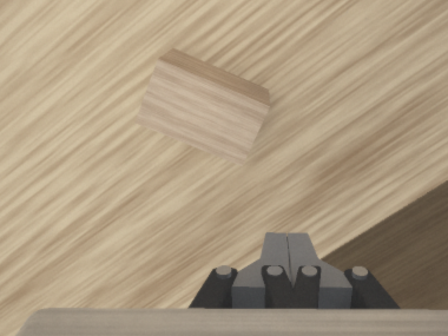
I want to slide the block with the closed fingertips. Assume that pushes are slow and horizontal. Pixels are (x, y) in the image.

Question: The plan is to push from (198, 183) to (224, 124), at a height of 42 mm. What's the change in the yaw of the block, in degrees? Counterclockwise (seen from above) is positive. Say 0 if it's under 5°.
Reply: 31
